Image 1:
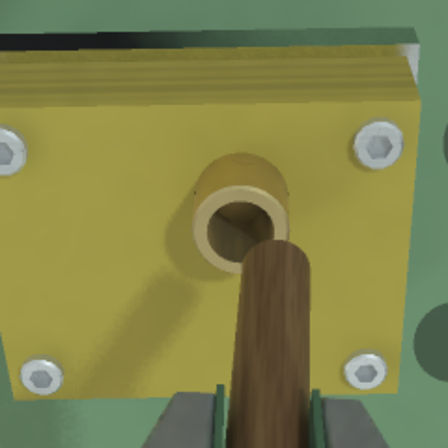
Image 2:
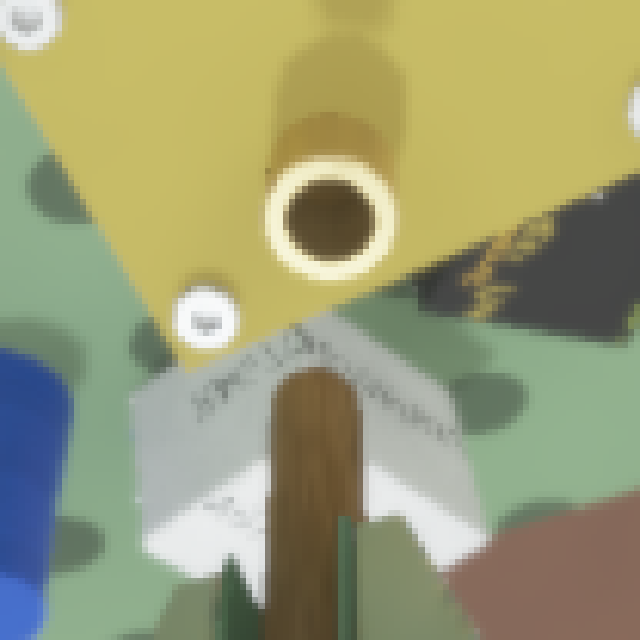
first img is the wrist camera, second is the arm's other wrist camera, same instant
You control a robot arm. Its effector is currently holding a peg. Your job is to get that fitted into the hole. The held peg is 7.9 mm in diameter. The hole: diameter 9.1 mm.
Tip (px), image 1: (276, 269)
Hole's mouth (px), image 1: (240, 232)
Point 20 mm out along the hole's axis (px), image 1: (239, 312)
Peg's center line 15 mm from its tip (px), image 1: (272, 347)
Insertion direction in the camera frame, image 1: [-0.01, -0.63, 0.77]
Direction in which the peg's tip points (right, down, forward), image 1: [0.04, -0.66, 0.75]
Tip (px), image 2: (315, 409)
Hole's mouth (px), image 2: (330, 220)
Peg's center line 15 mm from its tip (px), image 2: (316, 507)
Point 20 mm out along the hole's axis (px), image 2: (328, 327)
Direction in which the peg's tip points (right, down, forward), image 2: [0.08, -0.22, 0.97]
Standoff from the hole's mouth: 20.7 mm
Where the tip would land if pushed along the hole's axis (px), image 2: (319, 290)
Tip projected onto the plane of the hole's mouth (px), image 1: (273, 189)
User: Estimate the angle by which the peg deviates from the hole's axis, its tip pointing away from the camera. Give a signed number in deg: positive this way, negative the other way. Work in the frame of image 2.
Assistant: 3
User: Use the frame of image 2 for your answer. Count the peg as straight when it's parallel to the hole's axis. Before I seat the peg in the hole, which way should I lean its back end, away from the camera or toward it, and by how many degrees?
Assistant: Away from the camera, by 3 degrees.
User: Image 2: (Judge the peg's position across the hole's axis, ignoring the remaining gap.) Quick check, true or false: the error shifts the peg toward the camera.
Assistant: False
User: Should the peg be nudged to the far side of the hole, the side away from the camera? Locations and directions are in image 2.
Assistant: No
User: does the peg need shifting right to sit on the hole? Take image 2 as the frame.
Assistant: yes
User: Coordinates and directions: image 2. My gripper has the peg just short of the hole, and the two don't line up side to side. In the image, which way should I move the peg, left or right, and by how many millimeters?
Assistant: Right, 0.9 mm
